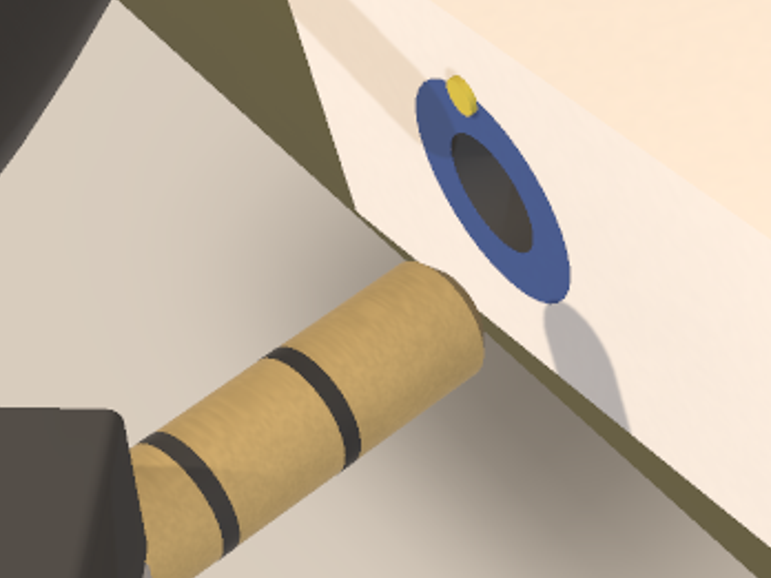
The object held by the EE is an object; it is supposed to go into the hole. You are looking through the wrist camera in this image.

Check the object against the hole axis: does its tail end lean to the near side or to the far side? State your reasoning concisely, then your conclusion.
If it were straight, the object would be seen about 72° from end-on
It's seen about 60° from end-on
Its tail end leans 72 - 60 = 12° to the near side, so its tip points to the far side
Final answer: near side
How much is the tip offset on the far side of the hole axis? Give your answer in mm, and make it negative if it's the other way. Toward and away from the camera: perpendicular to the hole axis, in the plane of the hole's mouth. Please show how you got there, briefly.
Tip at [451, 309], hole at [492, 193]
Gap along the axis ≈ 6.6 mm
Pushed straight in, it lands at [558, 239]
Its miss has a component of 31.5 px to the near side
Scale that way ≈ 7.09 px/mm
Offset = 31.5 / 7.09 = 4.4 mm
Final answer: -4.4
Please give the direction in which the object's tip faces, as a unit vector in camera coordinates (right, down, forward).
[0.69, -0.58, 0.43]
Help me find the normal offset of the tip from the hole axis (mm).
5.8
